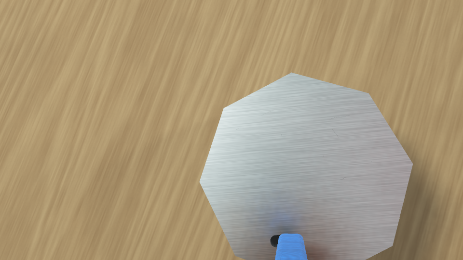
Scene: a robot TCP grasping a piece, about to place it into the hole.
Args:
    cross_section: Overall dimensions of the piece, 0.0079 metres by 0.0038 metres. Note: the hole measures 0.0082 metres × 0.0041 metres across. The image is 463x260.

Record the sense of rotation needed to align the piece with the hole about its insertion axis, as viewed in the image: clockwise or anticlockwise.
anticlockwise
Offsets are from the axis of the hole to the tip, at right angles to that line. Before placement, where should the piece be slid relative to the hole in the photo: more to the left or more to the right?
It should be slid more to the left.
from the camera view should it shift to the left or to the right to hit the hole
to the left
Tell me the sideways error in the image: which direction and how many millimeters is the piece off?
Right, 2.6 mm
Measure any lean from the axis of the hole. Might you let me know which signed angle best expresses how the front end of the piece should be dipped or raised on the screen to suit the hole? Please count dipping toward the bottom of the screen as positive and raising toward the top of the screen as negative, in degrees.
+2°
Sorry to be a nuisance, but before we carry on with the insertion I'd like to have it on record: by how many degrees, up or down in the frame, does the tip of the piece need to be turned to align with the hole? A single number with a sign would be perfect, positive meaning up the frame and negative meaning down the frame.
-2°
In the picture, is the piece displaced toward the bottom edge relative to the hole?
No
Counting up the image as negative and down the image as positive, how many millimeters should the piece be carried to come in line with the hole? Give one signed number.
+1.9 mm
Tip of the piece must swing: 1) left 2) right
1
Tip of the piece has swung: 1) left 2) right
2
